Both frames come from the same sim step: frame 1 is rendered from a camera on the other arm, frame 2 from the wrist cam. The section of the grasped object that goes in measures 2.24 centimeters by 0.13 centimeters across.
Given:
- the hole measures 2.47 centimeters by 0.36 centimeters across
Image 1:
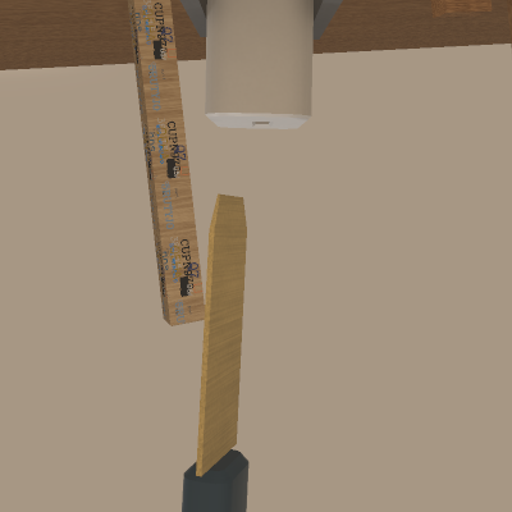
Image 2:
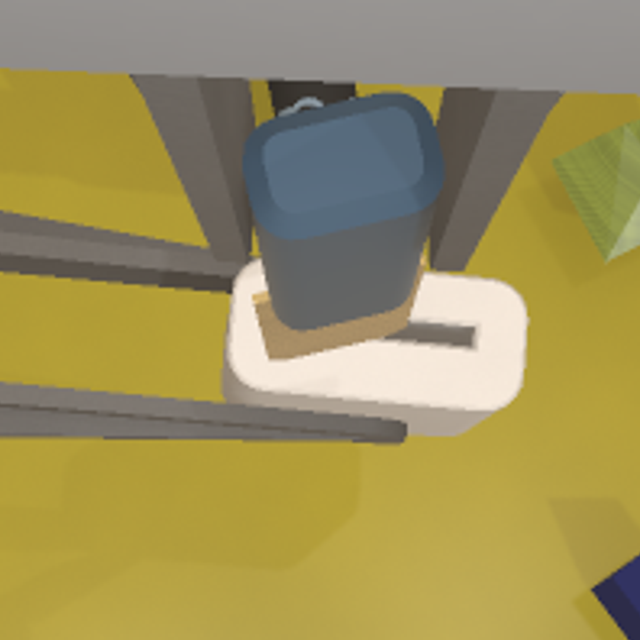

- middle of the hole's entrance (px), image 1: (262, 124)
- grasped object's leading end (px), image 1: (231, 195)
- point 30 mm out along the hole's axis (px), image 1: (260, 241)
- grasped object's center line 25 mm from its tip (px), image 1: (225, 302)
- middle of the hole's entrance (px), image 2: (405, 329)
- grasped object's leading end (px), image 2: (336, 346)
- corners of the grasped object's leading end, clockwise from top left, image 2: (288, 355), (383, 333), (383, 337), (289, 359)
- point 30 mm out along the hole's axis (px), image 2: (431, 296)
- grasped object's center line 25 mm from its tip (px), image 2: (337, 322)
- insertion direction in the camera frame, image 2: [-0.10, 0.04, 0.99]
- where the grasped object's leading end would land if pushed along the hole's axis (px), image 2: (326, 363)
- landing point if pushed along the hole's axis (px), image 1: (232, 120)

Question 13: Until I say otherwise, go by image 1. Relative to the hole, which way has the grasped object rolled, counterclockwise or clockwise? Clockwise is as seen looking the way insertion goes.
counterclockwise

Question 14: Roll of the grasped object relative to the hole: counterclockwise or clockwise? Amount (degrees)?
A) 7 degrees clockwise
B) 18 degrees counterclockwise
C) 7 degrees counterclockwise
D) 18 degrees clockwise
B

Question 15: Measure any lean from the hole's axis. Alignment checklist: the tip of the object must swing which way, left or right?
left

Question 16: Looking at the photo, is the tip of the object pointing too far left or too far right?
It's pointing too far right.

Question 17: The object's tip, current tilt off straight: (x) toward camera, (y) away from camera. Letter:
y

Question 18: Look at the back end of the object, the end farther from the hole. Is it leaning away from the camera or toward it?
Toward it

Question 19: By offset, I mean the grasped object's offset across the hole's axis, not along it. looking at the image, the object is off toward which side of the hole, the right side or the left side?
the left side

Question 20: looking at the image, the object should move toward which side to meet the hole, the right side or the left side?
the right side

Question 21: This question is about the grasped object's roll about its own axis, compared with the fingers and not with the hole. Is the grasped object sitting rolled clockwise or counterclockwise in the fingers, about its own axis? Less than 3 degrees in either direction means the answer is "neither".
counterclockwise

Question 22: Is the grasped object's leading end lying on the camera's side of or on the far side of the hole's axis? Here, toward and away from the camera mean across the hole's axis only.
camera's side

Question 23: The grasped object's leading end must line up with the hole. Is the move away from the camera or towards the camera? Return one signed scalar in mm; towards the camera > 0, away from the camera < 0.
-13.1

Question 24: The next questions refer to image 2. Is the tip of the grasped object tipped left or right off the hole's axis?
right

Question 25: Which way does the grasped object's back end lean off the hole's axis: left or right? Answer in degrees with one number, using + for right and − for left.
-5
